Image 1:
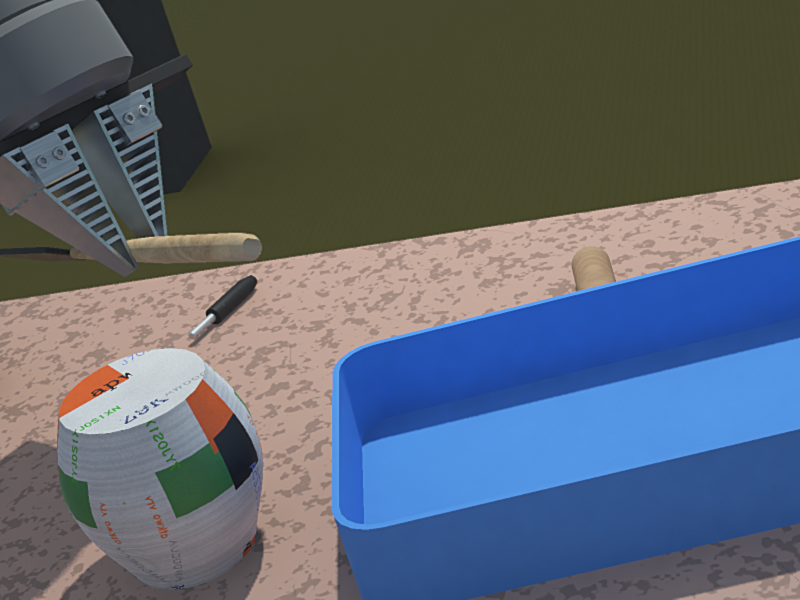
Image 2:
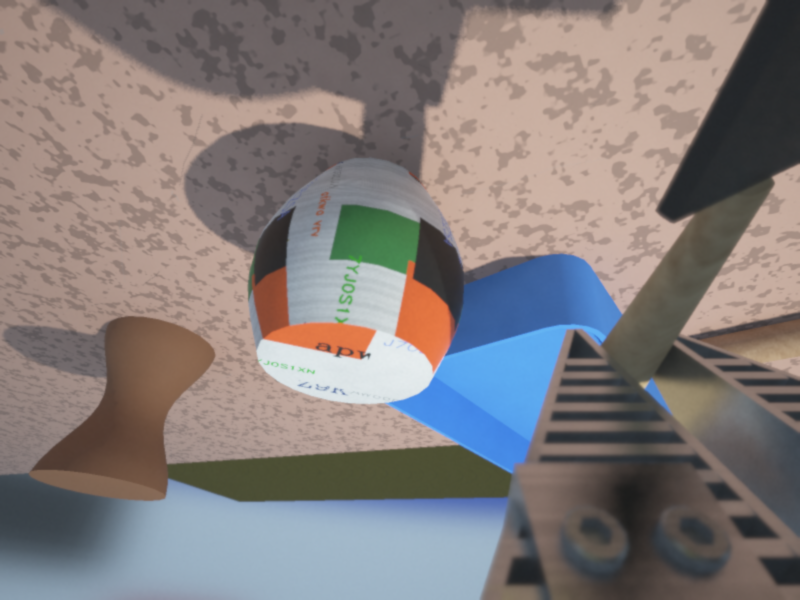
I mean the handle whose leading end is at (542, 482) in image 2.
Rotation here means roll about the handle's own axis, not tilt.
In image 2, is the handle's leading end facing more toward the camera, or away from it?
Away
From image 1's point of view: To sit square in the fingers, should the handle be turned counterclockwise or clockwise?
Counterclockwise
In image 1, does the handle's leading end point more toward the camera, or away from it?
Toward
